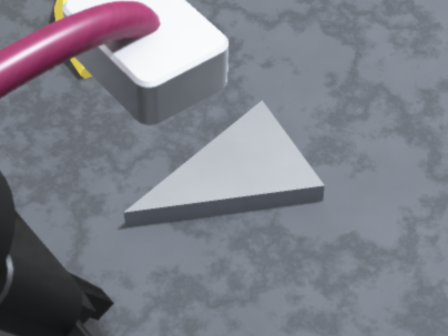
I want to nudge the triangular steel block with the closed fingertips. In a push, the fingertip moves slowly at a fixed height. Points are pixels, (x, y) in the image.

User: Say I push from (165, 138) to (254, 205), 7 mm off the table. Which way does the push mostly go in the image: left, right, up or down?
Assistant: right

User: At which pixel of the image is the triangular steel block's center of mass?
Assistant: (238, 172)

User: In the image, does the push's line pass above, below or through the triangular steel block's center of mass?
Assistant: Below it

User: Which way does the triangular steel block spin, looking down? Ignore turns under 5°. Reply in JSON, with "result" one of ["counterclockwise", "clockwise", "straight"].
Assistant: {"result": "counterclockwise"}
